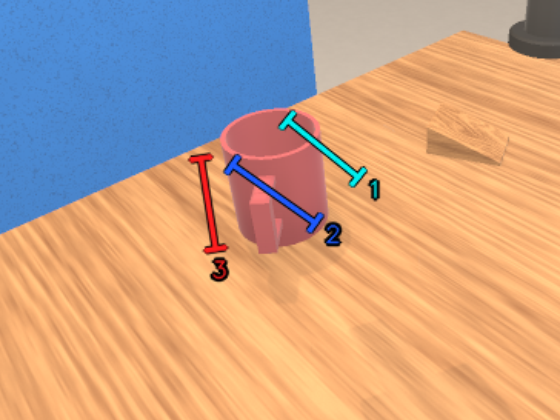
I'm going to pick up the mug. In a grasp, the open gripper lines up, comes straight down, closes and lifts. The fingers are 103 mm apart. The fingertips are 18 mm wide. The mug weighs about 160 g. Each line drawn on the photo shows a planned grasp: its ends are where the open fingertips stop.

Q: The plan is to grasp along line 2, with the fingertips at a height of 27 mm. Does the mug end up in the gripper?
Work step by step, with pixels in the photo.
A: Open fingertips: (232, 164) and (315, 222)
Way in: clear.
The fingers overlap it by 48 mm from their tips.
Width at the pads: 68 mm
Once gripped, the pads press on it head-on.
Weight: about 160 g
Center of mass: (277, 187), 4 mm horizontally from the middle of where it's gripped
The pads can hold that.
Answer: Yes
